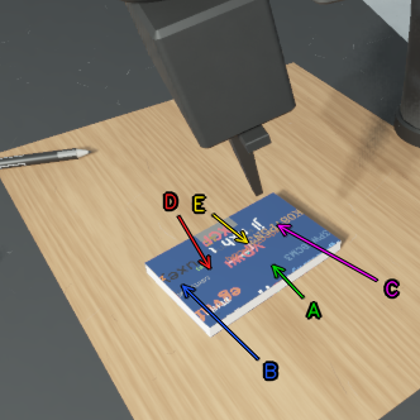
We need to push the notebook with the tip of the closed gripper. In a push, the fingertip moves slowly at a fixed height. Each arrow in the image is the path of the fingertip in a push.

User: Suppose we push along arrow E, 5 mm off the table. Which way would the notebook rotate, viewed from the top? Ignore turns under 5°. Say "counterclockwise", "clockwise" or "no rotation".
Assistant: clockwise
